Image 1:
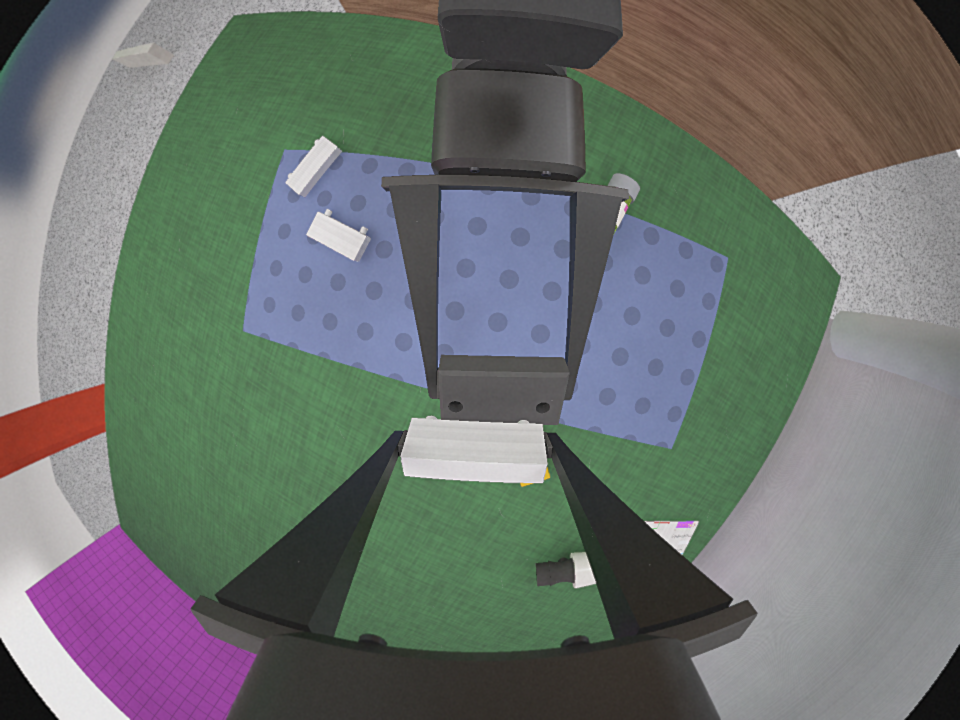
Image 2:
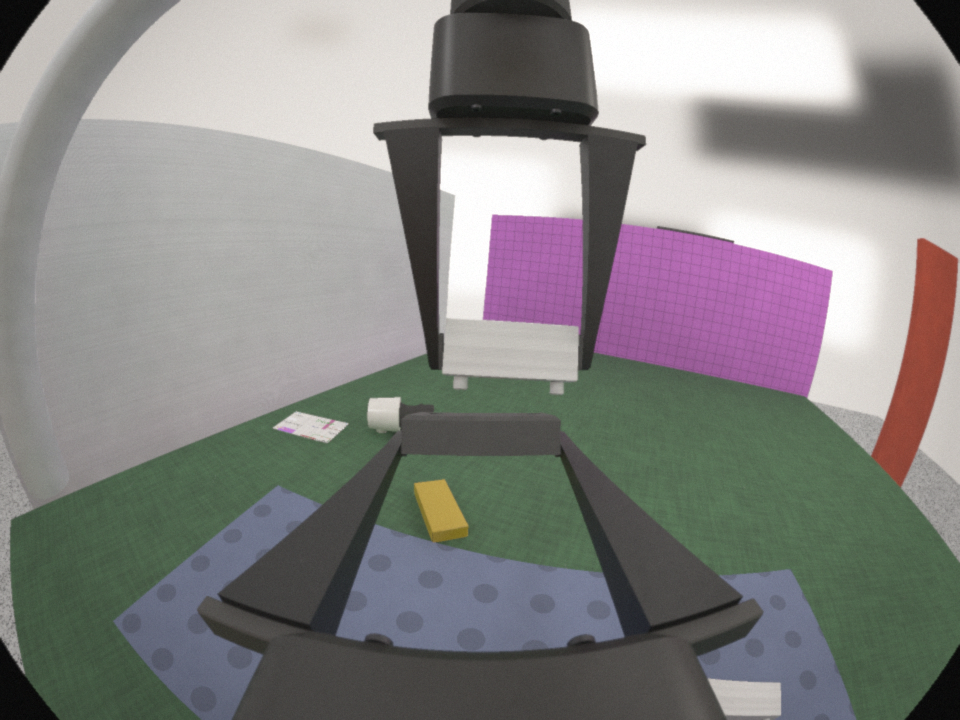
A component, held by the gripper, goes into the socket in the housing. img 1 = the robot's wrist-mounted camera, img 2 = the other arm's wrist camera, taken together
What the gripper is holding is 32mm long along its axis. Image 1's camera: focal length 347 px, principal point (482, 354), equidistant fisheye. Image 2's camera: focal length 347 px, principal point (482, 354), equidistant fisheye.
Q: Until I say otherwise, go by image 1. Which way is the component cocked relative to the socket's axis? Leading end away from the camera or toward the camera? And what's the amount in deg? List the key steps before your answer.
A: If it were straight, the component would be seen about 43° from end-on
It's seen about 42° from end-on
Its back end leans 43 - 42 = 1° toward the camera, so its leading end points away from the camera
So: Away, 1°

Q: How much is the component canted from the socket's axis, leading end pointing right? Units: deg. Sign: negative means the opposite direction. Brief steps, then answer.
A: Leading end at (477, 422)
30 mm back along its center line: (473, 468)
If it were straight, that would be at (477, 469)
The difference has a component of 3.6 px left
At about 2.33 px/mm, that's 3.6 / 2.33 = 1.5 mm
Its back end leans asin(1.5 / 30) = 3° that way, so its leading end points right
So: 3

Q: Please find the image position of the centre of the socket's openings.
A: (499, 407)

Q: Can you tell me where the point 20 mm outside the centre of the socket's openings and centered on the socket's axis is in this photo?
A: (501, 435)

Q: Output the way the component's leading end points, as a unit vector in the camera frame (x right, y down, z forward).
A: [0.04, -0.51, 0.86]

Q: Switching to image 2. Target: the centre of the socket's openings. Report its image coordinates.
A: (484, 414)

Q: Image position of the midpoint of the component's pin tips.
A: (508, 392)

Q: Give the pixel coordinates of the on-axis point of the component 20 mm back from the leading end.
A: (511, 349)

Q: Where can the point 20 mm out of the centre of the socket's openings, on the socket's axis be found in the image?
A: (484, 370)

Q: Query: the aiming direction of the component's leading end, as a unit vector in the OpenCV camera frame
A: [-0.06, 0.99, -0.11]

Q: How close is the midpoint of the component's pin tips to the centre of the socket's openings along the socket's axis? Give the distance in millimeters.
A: 10.1 mm

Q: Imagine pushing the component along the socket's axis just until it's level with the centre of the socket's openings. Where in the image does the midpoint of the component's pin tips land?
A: (508, 414)

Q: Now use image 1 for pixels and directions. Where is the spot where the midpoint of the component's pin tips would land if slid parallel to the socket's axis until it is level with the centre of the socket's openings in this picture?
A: (477, 408)

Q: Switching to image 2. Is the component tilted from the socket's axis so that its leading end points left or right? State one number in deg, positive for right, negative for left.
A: -3

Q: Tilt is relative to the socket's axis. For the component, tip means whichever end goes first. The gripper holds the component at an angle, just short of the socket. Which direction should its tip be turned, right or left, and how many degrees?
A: Right, 3 degrees

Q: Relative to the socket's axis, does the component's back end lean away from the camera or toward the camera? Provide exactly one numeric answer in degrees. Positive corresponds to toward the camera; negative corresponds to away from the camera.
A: 1

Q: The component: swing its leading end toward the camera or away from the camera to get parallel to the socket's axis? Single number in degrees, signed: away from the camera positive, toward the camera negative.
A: -1
